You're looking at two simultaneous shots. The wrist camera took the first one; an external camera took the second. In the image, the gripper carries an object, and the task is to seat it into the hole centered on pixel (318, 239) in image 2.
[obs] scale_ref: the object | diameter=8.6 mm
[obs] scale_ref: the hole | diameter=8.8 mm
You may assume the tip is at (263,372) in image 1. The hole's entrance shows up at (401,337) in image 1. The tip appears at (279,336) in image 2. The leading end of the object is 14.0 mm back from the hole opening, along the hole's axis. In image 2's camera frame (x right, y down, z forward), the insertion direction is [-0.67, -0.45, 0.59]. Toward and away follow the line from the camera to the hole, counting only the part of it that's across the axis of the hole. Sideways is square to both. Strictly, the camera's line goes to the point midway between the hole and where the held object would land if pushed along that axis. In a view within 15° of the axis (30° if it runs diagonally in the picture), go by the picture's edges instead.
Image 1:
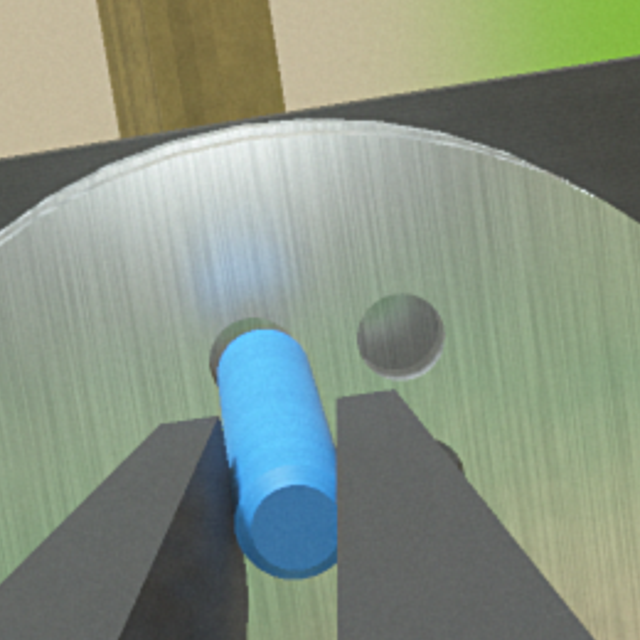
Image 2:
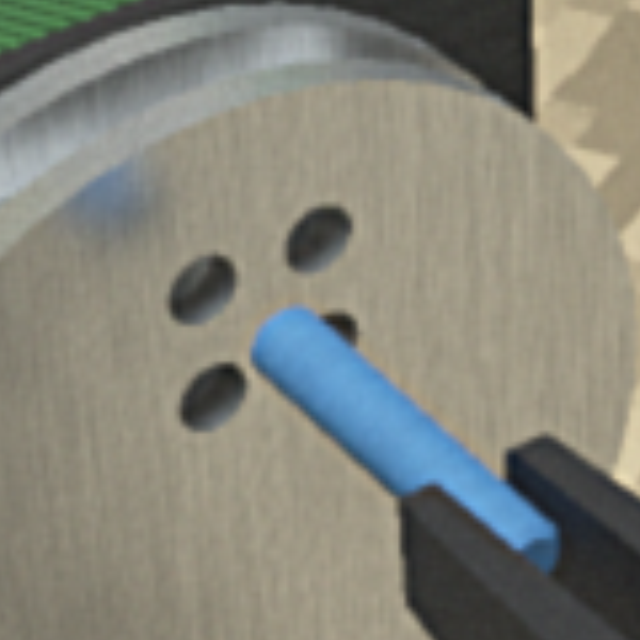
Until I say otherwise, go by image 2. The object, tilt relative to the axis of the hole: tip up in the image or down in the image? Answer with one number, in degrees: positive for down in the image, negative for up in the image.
-1

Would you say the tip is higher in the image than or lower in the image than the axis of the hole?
Lower

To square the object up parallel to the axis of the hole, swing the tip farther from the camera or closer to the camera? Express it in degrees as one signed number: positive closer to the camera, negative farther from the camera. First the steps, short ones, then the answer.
Tip at (279,336)
30 mm back along its center line: (444,486)
If it were straight, that would be at (444,476)
The difference has a component of 7.0 px farther from the camera
At about 6.33 px/mm, that's 7.0 / 6.33 = 1.1 mm
Its tail end leans asin(1.1 / 30) = 2° that way, so its tip points closer to the camera
So: -2

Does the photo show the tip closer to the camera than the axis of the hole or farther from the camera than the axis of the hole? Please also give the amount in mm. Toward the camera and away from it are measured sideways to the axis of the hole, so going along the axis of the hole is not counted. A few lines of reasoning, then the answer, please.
Image 2: tip at (279,336), hole at (318,239)
Image 1: tip at (263,372), hole at (401,337)
Let g be the gap along the axis, d the offset away from image 2's camera, and s the offset downward in image 2
s ≈ 10.7 mm
In image 2 it looks 3.4 mm out along the axis: 0.72 g + 0.69 d - 0.01 s = 3.4
In image 1 it looks -3.9 mm out along the axis: 0.22 g + 0.95 d + 0.21 s = -3.9
Solving: g = 14.2 mm, d = -9.8 mm
So: Closer, 9.8 mm
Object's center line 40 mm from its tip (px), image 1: (291,506)
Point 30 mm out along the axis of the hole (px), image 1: (441,402)
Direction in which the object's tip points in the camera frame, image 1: [-0.06, -0.25, 0.97]
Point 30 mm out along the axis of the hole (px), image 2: (478,369)
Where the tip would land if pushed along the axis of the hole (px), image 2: (206,275)
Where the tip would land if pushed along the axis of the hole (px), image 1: (257,343)

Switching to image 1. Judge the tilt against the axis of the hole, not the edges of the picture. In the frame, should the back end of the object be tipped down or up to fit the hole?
up
